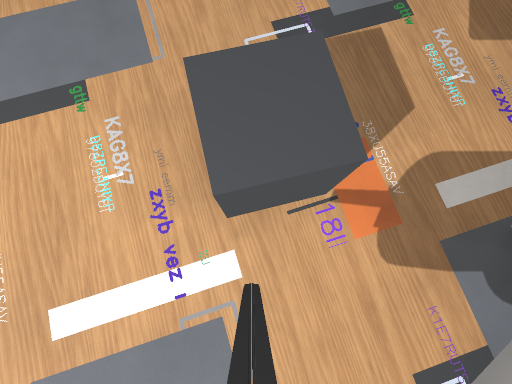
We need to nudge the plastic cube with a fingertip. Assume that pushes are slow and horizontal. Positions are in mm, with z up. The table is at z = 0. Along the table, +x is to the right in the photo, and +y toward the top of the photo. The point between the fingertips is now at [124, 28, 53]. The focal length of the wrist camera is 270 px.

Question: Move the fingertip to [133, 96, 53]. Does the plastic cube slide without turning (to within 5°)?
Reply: Yes

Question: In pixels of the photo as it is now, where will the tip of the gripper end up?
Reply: [271, 123]

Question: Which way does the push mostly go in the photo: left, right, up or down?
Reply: up

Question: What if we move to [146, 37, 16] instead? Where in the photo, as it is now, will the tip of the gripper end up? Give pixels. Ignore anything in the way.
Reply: [293, 261]

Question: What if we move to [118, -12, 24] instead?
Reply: [237, 373]
